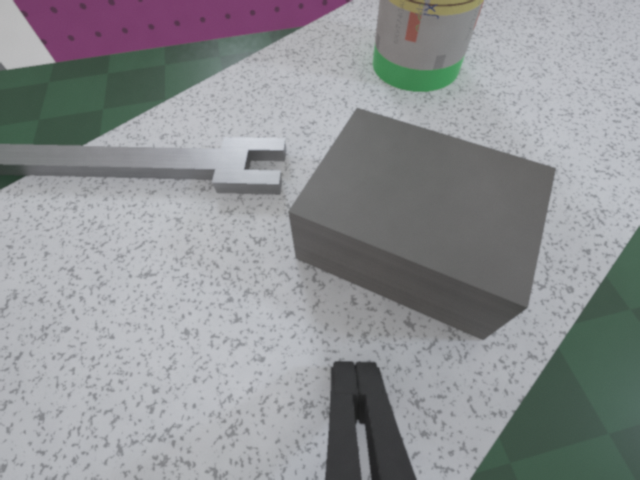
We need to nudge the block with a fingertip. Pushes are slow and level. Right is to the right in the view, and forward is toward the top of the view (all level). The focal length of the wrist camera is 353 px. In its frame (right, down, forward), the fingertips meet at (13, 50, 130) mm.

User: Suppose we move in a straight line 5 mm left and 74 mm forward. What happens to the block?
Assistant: It slides, and turns clockwise by about 35° (seen from above).

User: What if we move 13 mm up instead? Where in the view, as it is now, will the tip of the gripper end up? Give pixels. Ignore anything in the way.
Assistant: (357, 367)
